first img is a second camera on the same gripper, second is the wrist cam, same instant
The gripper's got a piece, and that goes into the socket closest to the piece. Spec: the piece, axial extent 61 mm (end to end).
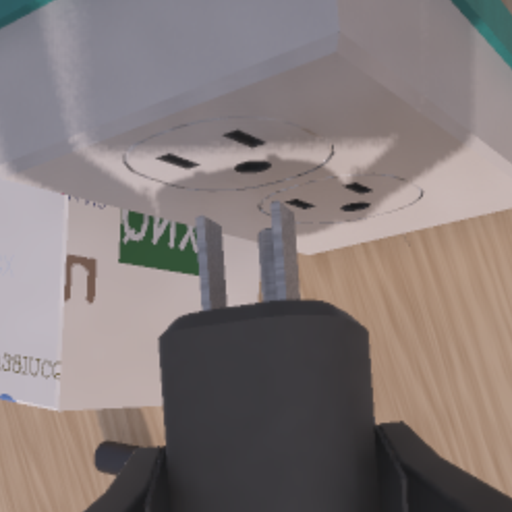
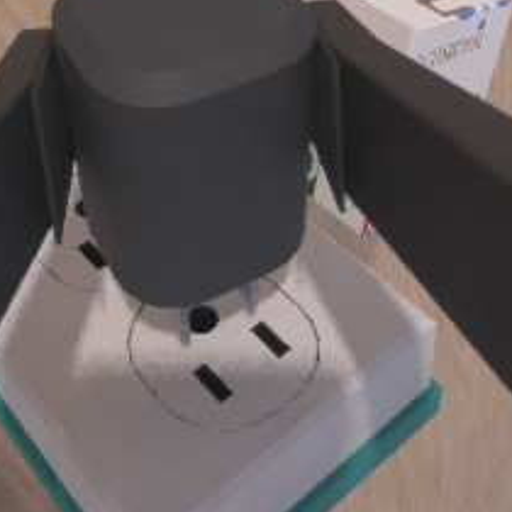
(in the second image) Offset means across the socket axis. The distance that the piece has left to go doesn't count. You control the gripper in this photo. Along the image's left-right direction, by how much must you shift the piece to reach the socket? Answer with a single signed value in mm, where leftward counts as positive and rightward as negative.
-3.2 mm
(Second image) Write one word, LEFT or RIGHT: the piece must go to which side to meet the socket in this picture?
RIGHT
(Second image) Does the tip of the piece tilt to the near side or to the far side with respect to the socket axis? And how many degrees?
3° to the far side
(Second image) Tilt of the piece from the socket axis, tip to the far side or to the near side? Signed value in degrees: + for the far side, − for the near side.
3
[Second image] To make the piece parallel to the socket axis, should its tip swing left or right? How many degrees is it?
2° right
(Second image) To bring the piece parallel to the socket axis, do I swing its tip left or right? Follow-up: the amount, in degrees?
2° right
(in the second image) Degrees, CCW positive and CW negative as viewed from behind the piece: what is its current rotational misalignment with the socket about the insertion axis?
-12°
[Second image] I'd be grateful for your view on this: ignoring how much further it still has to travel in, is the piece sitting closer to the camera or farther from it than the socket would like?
farther
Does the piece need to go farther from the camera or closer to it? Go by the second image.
Closer to the camera, by 4.9 mm.
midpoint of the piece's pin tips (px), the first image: [257, 221]
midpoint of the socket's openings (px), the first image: [231, 158]
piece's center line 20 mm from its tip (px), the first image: [266, 344]
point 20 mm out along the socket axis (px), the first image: [244, 287]
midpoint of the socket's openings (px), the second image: [222, 340]
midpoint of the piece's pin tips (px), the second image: [198, 287]
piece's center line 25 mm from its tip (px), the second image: [192, 189]
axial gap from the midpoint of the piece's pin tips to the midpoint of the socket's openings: 8.8 mm
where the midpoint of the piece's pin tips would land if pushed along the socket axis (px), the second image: [202, 319]
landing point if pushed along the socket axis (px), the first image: [252, 167]
